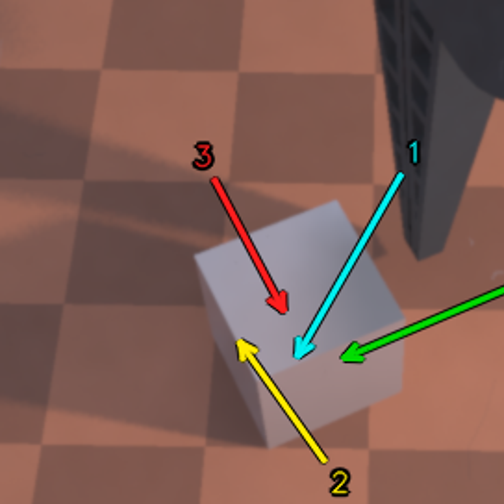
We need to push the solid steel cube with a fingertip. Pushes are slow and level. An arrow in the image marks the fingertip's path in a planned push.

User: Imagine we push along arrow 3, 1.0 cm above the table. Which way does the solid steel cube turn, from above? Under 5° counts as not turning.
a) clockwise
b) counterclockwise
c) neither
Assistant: c
